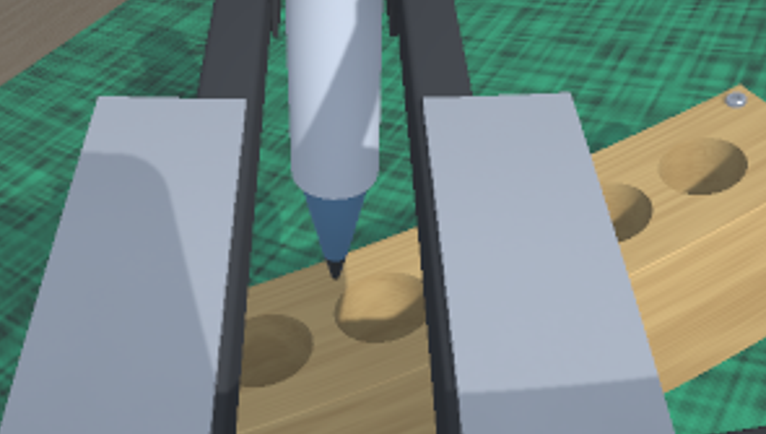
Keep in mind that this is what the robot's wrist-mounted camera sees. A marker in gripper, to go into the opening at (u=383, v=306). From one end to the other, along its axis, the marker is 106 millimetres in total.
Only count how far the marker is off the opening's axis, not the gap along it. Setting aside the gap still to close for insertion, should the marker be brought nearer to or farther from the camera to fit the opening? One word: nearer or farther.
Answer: nearer
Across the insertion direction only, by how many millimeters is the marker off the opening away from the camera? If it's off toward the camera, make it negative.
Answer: +8.6 mm
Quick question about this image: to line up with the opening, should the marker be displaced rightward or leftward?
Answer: It should be displaced rightward.
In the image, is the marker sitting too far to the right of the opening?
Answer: No
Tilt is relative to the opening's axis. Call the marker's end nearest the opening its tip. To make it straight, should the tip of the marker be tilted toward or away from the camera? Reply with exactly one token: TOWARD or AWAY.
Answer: TOWARD
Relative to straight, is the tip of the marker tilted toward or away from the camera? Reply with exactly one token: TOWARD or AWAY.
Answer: AWAY
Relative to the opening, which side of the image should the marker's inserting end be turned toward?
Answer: Right
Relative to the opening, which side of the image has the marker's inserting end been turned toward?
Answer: Left
